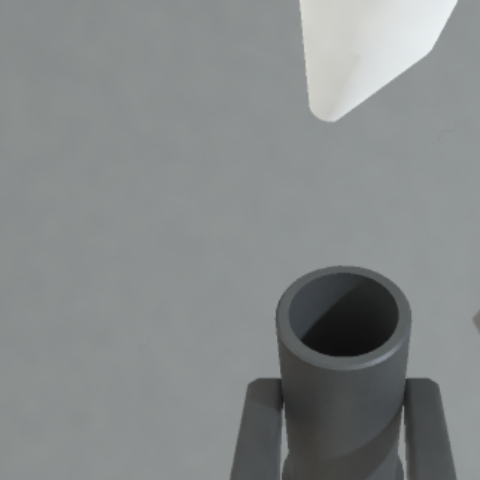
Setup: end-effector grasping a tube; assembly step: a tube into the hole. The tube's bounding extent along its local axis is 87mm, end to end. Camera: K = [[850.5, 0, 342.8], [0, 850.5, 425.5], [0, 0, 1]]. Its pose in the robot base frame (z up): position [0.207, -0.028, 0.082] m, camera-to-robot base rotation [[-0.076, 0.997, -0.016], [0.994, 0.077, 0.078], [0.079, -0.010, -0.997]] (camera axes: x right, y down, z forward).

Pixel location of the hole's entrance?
(343, 313)
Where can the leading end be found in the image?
(325, 109)
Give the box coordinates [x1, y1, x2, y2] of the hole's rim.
[288, 272, 398, 357]
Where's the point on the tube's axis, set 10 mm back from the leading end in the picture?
(364, 18)
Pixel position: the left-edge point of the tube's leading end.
(309, 104)
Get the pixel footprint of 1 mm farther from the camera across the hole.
6.2
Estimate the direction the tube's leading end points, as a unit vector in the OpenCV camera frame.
[-0.35, 0.45, 0.82]
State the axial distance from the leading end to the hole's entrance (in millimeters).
29.4 mm
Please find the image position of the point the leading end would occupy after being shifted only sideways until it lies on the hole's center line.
(344, 107)
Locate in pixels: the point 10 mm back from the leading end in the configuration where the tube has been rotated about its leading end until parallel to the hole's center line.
(323, 6)
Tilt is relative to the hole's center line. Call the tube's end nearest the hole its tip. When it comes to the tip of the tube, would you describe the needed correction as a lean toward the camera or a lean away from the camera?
Toward
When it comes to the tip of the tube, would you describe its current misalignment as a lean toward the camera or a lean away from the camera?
Away
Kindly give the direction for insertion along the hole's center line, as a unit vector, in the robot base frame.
[0.53, 0.10, -0.84]
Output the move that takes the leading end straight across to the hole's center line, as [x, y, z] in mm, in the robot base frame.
[-0.4, 1.8, 0.0]
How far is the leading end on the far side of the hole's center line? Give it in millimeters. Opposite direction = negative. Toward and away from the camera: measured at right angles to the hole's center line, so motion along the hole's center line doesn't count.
-0.3
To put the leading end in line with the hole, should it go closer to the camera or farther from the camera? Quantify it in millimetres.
Farther, 0.3 mm
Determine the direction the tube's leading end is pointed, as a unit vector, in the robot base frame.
[0.46, -0.25, -0.85]
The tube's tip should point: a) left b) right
b
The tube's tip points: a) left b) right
a
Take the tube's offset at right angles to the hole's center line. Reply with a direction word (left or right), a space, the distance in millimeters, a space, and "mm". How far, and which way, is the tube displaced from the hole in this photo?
left 1.8 mm
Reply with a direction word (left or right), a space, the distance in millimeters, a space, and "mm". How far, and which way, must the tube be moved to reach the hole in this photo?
right 1.8 mm
